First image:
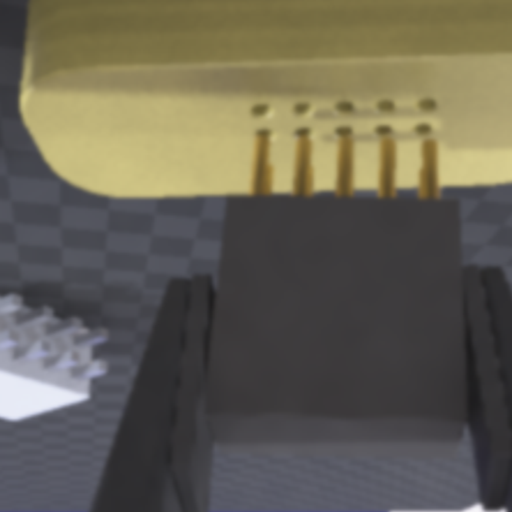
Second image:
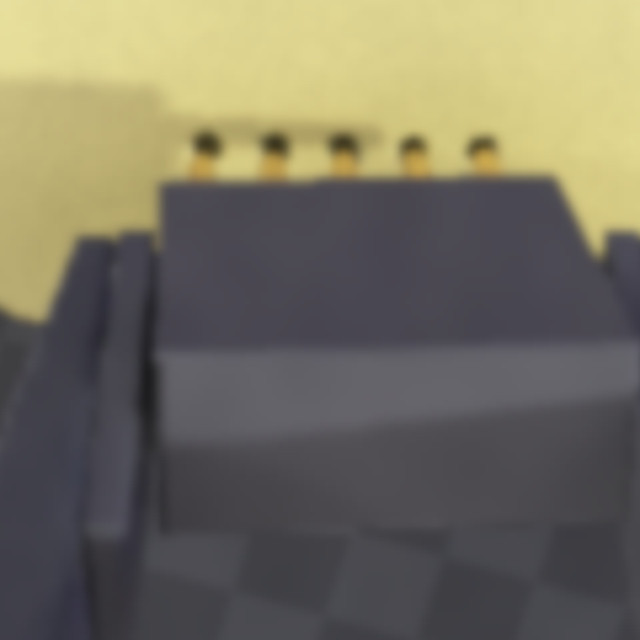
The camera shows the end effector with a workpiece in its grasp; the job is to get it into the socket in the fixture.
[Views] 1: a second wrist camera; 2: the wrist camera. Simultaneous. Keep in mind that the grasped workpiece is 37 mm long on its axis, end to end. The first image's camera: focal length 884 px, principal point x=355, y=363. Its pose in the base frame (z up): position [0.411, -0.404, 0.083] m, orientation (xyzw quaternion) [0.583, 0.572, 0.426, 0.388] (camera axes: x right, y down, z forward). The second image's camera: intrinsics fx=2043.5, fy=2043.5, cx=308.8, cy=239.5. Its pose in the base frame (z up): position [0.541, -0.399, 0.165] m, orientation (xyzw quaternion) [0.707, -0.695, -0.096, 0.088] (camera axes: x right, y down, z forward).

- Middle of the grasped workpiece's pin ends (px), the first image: x=346, y=156
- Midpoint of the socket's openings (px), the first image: x=344, y=121
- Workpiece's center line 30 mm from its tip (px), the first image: x=338, y=374
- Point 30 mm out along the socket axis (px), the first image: x=357, y=344
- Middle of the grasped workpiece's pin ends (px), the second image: x=343, y=199
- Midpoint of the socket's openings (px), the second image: x=343, y=183
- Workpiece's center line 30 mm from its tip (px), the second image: x=385, y=382
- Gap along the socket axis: 5 mm
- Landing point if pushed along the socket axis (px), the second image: x=343, y=183
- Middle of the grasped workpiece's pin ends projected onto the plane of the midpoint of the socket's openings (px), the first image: x=344, y=121

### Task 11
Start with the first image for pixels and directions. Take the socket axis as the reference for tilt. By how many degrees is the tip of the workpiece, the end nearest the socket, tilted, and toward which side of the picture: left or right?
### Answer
4° to the right

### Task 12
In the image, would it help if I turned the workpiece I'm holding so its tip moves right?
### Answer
No

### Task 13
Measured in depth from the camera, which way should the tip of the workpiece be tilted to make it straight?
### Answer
Toward the camera

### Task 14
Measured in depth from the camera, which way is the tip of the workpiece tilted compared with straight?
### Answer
Away from the camera

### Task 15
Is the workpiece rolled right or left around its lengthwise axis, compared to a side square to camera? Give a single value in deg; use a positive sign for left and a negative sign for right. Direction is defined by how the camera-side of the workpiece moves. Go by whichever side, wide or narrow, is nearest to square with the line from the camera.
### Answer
+2

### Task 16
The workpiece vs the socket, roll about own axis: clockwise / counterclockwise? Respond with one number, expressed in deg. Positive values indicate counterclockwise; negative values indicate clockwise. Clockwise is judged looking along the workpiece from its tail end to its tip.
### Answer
+1

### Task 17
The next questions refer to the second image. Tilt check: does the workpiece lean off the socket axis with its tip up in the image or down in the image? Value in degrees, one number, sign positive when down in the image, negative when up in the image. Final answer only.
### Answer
-7

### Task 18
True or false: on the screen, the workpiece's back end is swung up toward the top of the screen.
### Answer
False
